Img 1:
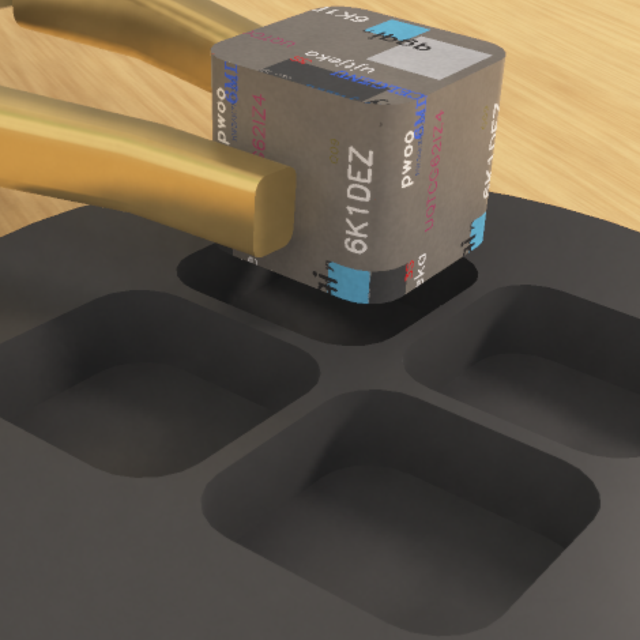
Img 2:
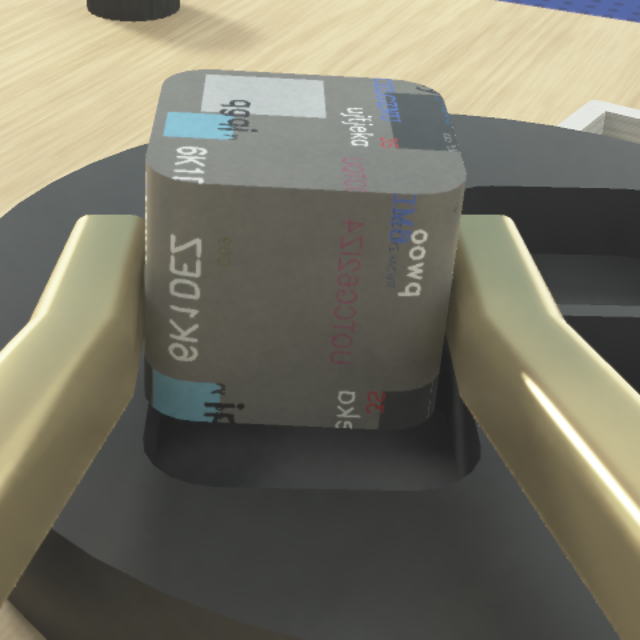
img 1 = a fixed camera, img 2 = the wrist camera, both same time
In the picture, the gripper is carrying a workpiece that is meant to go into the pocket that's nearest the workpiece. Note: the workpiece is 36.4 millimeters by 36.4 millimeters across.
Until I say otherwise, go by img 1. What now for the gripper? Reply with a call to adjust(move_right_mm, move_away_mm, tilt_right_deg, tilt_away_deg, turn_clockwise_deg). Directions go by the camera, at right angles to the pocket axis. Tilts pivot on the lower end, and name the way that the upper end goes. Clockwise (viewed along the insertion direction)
adjust(-3.2, -1.4, 1, 1, 0)
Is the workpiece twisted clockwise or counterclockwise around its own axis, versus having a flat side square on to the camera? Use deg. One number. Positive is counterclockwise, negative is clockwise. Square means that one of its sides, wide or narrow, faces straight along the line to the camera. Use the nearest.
-34.4
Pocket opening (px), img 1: x=329, y=270
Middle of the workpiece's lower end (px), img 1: x=350, y=237
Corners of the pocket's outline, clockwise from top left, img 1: x=152, y=272, x=306, y=199, x=498, y=268, x=359, y=359
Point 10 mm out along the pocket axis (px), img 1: x=333, y=215
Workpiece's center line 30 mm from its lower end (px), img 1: x=360, y=59
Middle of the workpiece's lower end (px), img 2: x=289, y=345
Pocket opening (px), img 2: x=310, y=389
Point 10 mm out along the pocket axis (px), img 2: x=312, y=325
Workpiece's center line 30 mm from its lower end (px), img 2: x=304, y=136
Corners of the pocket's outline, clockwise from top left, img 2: x=163, y=306, x=450, y=313, x=491, y=492, x=135, y=485
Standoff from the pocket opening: 5.7 mm
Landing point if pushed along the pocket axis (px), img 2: x=288, y=381
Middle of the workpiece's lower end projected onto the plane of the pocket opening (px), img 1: x=348, y=268
